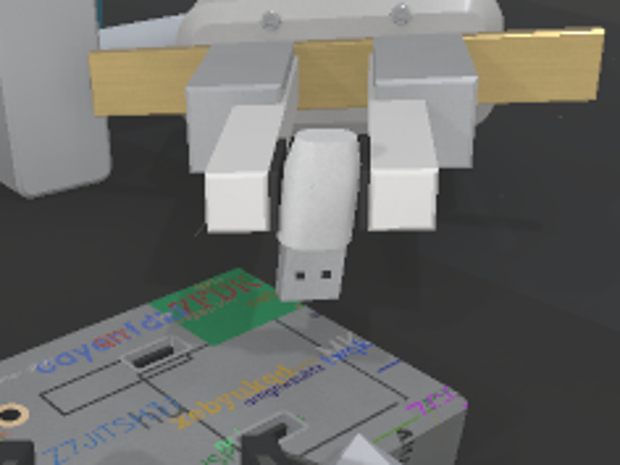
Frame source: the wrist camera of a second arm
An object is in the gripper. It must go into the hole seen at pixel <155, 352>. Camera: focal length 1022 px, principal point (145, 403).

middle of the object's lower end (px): (306, 295)
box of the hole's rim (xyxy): [122, 336, 188, 369]
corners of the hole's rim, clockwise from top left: (122, 357), (172, 336), (188, 348), (138, 369)
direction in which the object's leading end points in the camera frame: [-0.02, 0.82, 0.57]
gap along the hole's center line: 10 mm
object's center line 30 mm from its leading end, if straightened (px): (323, 152)
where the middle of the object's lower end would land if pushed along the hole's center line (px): (301, 338)

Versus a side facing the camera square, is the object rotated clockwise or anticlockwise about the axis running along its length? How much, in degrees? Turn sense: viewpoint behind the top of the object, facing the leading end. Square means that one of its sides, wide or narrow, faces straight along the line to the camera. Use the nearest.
anticlockwise, 18.8°

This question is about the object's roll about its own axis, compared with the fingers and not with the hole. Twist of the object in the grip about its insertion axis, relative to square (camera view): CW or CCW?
CCW

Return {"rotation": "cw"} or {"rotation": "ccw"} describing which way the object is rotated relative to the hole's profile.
{"rotation": "cw"}

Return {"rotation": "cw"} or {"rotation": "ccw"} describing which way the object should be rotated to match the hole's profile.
{"rotation": "ccw"}

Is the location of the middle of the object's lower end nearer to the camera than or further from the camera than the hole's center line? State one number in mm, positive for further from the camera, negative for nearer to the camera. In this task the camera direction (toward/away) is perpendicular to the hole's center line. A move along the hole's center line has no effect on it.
9
